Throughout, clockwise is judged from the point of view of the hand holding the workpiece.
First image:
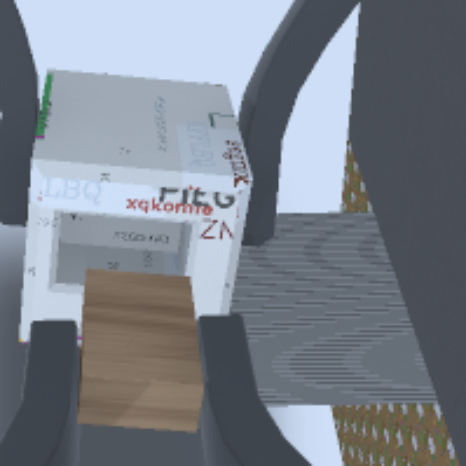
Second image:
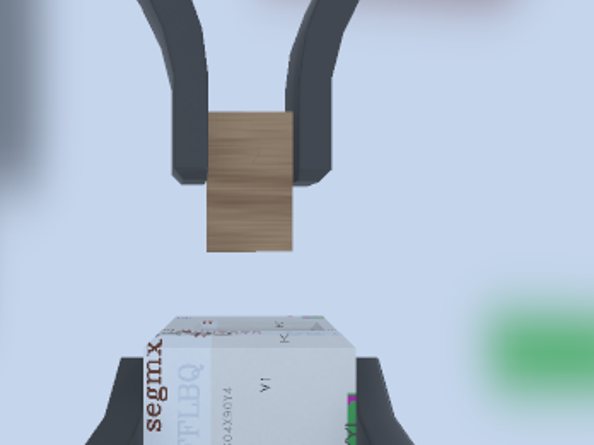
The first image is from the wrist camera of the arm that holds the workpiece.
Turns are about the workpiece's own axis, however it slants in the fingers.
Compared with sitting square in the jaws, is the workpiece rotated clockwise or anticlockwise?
Clockwise
